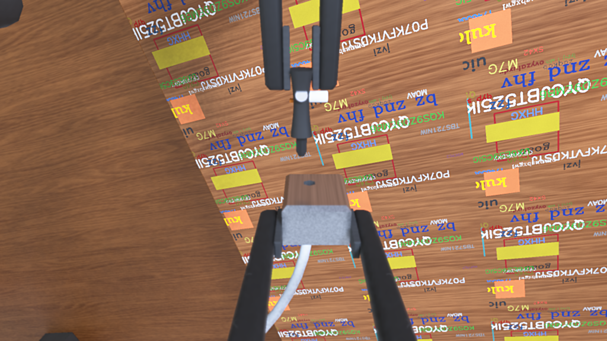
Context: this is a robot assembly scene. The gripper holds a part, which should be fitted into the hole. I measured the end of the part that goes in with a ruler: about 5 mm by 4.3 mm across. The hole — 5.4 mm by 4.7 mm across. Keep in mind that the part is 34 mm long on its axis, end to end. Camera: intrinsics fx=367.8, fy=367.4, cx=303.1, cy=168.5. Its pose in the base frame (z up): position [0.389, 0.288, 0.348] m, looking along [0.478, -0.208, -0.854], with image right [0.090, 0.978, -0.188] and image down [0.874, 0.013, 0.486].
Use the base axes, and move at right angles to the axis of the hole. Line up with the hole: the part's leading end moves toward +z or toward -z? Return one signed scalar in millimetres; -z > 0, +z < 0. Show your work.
Move to the right ≈ 3.3 mm, along [0.09, 0.98, -0.18]
Move away from the viewer ≈ -1.7 mm, along [0.10, -0.19, -0.98]
z: 3.3 × -0.18 + -1.7 × -0.98 = 1.1 mm
So: -1.1

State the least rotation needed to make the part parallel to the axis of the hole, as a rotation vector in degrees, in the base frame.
[0, 0, 0]

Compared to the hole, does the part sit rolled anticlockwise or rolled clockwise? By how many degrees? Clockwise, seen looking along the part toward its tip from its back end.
Can't tell exactly from this view: probably between 31 degrees clockwise and 8 degrees anticlockwise. I'd look again from closer, or from another side.

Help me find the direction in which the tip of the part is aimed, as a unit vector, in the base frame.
[0.99, -0.07, 0.11]

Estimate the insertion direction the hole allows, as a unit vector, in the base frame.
[0.99, -0.07, 0.11]

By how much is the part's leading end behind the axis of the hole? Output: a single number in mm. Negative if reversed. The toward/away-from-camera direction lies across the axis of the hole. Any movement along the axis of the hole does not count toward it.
1.7

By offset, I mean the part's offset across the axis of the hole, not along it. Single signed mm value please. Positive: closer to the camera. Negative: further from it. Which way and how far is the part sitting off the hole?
-1.7

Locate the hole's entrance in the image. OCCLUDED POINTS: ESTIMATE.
[309, 182]

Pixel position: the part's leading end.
[301, 155]

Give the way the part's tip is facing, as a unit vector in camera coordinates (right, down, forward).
[0.00, 0.92, 0.39]

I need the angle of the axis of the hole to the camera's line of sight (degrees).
65 degrees

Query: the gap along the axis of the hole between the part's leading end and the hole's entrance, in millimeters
11.4 mm
